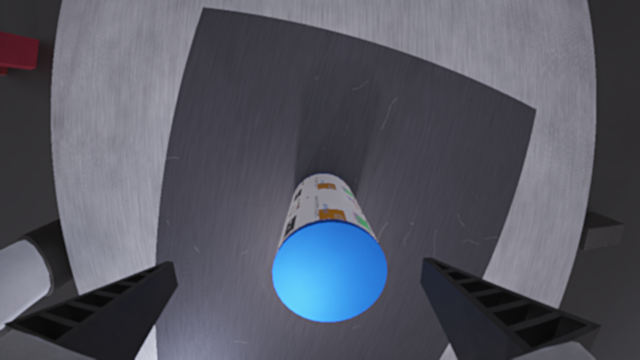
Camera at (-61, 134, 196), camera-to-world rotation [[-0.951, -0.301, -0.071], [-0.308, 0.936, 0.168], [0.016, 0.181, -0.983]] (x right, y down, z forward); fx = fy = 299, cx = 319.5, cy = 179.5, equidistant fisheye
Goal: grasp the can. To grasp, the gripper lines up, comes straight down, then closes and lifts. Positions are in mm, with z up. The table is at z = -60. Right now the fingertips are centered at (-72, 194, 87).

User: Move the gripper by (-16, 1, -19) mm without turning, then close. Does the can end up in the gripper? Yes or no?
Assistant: Yes

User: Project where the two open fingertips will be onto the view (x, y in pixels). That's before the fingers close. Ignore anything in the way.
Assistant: (219, 268) and (434, 261)

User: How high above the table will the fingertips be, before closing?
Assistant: 128 mm
